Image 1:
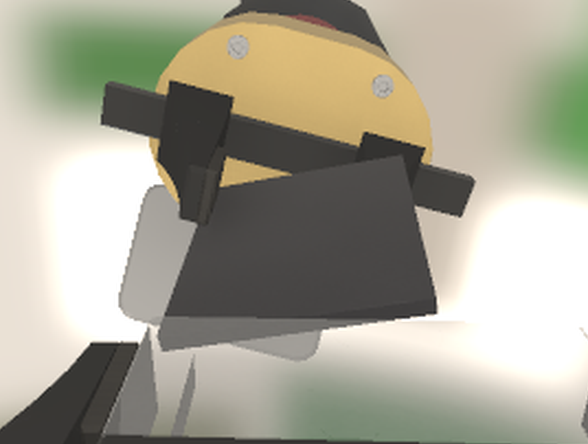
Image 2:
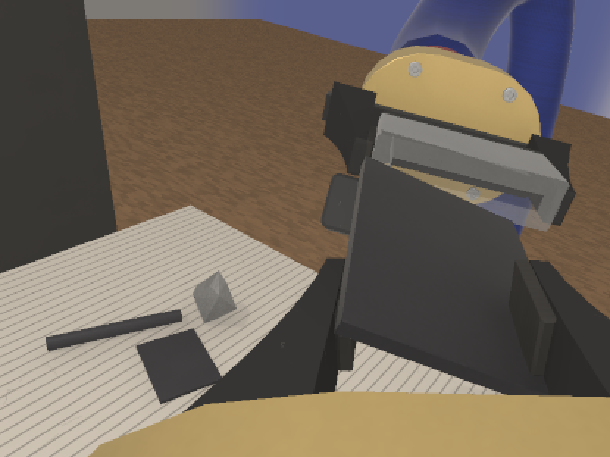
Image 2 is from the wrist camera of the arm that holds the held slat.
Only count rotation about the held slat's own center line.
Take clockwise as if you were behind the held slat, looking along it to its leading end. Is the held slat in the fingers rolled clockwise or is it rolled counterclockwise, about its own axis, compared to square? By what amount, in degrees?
Clockwise, 25 degrees
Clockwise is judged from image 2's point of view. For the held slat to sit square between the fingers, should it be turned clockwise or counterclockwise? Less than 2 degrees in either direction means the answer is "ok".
Counterclockwise
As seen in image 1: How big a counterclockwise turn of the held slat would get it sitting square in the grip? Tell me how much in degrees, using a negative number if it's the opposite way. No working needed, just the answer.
-25
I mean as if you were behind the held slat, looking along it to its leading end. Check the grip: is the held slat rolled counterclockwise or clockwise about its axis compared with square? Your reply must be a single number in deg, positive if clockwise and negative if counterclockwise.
25
